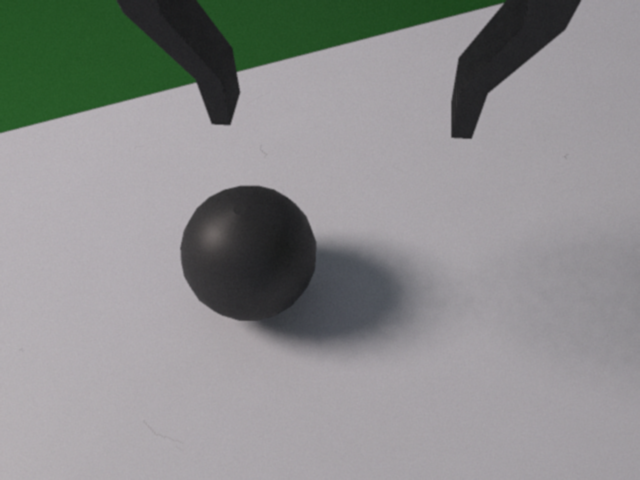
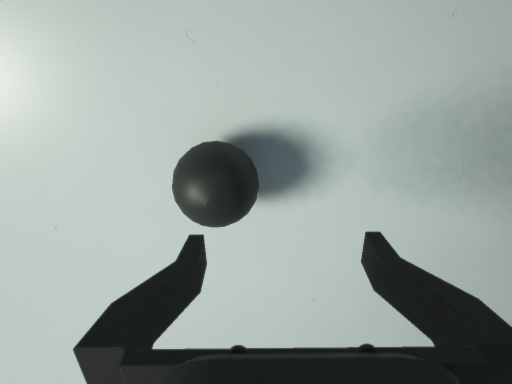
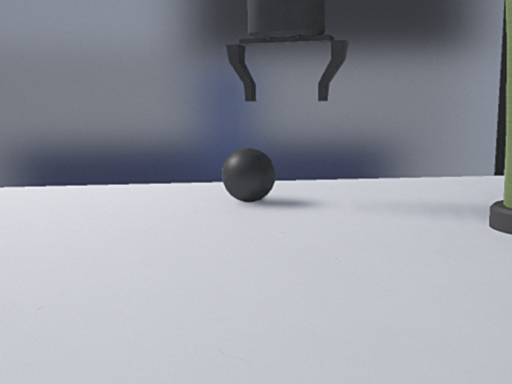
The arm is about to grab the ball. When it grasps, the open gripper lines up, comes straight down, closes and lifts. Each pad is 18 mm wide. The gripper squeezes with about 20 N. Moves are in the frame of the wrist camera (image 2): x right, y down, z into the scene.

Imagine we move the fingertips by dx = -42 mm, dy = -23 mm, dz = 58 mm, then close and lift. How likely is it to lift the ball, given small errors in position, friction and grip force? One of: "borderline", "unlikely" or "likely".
unlikely

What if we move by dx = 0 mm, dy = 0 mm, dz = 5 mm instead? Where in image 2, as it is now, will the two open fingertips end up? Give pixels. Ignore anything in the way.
(207, 247) and (359, 245)

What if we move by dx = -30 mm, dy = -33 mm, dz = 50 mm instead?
(170, 183) and (288, 180)

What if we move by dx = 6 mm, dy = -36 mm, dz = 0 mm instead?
(216, 174) and (374, 171)

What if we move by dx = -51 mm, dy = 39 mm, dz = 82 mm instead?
(153, 282) and (255, 281)

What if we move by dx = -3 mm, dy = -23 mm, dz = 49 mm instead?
(213, 199) and (332, 197)

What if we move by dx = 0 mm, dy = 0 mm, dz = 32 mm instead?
(214, 239) and (344, 237)
